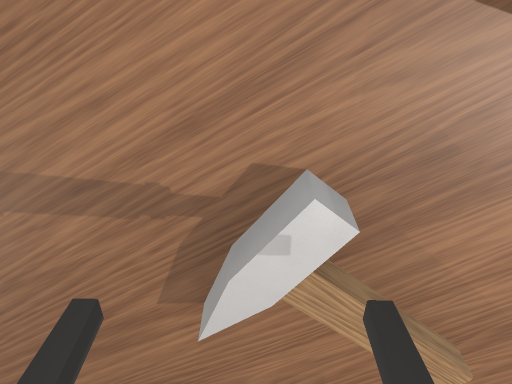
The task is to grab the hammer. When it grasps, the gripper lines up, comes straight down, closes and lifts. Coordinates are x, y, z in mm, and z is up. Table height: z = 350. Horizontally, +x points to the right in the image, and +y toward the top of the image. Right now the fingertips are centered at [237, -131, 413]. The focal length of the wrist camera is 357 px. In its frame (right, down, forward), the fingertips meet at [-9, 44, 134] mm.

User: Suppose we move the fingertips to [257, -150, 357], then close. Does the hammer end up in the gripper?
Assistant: Yes.

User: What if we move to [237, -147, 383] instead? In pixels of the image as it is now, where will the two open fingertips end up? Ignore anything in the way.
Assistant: [132, 283] and [342, 284]
